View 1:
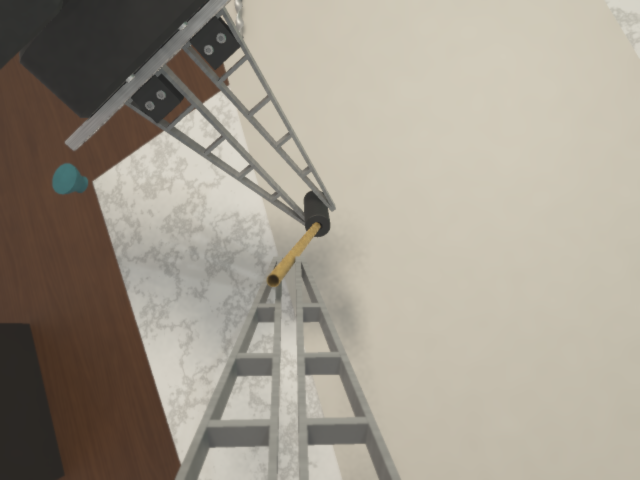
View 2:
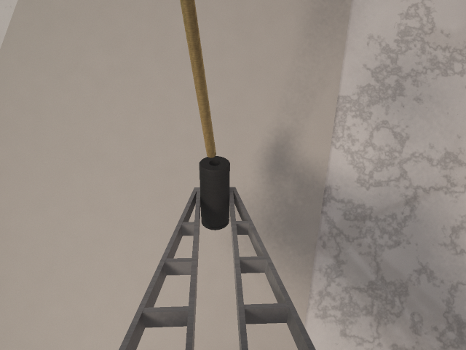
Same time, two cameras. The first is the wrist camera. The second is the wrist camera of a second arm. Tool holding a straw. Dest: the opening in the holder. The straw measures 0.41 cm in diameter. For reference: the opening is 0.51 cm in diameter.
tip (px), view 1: (316, 226)
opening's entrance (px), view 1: (317, 226)
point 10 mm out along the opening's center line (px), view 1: (318, 235)
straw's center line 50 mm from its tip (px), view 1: (302, 243)
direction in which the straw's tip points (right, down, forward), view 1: [0.11, -0.17, 0.98]
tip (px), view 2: (211, 154)
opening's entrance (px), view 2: (214, 162)
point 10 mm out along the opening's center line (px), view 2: (214, 142)
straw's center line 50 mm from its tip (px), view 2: (195, 51)
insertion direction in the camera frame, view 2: [-0.02, 0.85, 0.53]
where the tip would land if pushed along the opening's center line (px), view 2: (211, 166)
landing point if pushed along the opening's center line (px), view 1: (315, 220)

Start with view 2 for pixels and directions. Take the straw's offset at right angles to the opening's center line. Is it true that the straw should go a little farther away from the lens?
Yes

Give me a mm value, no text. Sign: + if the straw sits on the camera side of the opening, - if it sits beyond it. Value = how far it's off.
3.2

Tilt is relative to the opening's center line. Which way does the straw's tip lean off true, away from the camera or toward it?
Away

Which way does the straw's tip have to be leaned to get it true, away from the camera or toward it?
Toward

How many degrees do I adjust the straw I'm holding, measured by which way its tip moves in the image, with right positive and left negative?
-5.1°

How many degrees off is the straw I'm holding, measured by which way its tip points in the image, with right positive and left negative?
5.1°

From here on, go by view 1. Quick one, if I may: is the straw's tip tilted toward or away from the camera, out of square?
Away

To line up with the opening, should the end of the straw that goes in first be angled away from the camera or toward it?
toward
